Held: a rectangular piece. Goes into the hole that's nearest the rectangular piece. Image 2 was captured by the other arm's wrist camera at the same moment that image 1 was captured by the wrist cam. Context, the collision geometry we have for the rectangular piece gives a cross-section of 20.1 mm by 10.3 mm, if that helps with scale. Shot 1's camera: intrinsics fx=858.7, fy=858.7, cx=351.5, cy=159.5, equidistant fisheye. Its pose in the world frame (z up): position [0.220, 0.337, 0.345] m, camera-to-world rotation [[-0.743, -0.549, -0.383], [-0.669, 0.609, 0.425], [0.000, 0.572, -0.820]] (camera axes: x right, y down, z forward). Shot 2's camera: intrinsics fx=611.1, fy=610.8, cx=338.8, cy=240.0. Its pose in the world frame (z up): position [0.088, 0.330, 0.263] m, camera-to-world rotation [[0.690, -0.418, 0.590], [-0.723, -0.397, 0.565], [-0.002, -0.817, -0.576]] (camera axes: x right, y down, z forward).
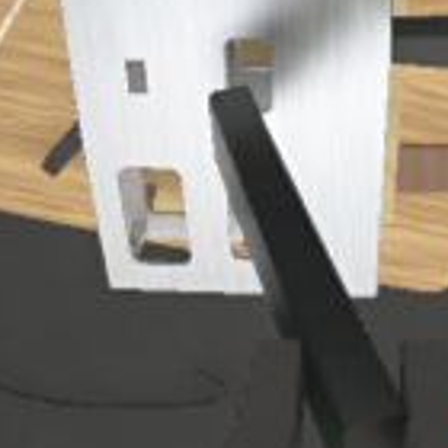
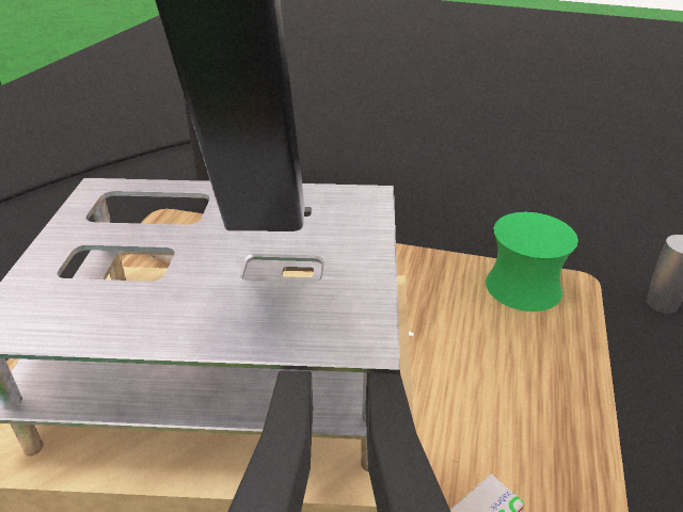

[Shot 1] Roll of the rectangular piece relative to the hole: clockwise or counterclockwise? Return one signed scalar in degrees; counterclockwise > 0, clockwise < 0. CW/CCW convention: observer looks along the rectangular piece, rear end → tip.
1

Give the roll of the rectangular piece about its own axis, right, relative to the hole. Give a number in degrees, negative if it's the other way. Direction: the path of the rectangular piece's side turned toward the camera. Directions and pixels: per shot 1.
-1

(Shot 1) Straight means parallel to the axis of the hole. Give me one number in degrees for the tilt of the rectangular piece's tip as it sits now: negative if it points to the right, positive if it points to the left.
+19°

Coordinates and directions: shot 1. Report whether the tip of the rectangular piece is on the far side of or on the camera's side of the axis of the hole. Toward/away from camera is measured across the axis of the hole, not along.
far side

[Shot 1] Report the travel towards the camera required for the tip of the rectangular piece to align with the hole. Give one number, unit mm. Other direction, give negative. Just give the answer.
5

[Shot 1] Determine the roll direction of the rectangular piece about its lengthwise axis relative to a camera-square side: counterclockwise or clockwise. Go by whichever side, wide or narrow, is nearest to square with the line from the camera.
clockwise
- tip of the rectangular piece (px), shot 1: (231, 124)
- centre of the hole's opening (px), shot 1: (248, 78)
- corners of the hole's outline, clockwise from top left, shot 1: (224, 40), (269, 41), (271, 114), (228, 113)
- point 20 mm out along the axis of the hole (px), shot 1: (239, 122)
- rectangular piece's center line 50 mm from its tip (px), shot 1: (291, 265)
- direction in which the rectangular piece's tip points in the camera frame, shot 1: [-0.33, -0.56, 0.76]
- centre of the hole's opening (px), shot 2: (282, 267)
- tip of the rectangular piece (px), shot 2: (264, 215)
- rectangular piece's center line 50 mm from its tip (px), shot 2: (230, 51)
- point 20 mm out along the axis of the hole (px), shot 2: (278, 203)
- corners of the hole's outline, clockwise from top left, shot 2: (247, 254), (322, 256), (319, 281), (240, 279)
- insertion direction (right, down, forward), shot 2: [0.00, 0.82, 0.58]
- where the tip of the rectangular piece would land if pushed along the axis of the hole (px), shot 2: (268, 261)
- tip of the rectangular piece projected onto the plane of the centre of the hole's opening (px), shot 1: (238, 92)

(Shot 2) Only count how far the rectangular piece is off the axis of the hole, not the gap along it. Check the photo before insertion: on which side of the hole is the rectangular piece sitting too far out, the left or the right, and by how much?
The left, 4 mm
